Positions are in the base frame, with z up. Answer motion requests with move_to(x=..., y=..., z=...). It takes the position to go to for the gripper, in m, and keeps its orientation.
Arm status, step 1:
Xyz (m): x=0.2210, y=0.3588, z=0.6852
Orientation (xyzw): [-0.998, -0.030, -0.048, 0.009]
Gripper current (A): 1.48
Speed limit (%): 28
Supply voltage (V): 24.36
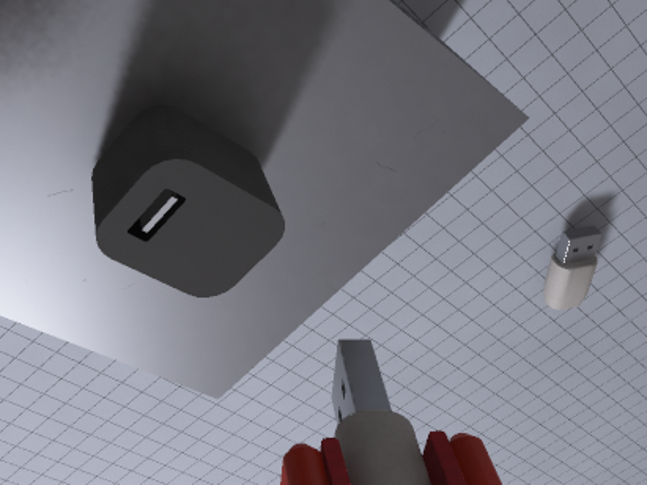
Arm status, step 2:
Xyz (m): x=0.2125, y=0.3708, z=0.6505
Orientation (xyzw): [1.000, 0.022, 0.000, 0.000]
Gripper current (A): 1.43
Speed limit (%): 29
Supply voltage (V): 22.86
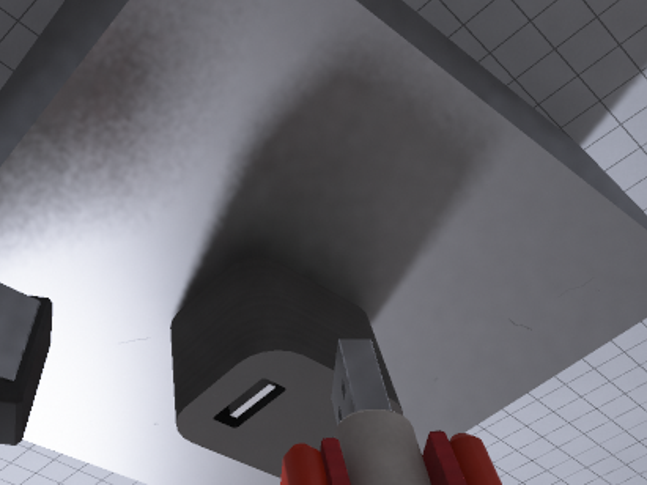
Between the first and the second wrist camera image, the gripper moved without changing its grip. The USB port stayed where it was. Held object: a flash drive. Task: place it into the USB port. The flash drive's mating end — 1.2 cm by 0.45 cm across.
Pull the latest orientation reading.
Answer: [1.000, 0.022, 0.000, 0.000]

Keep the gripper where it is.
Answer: move_to(x=0.2125, y=0.3708, z=0.6505)

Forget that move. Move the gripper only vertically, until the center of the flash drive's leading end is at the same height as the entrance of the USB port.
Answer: move_to(x=0.2125, y=0.3708, z=0.6451)

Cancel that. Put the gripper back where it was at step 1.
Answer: move_to(x=0.2210, y=0.3588, z=0.6852)
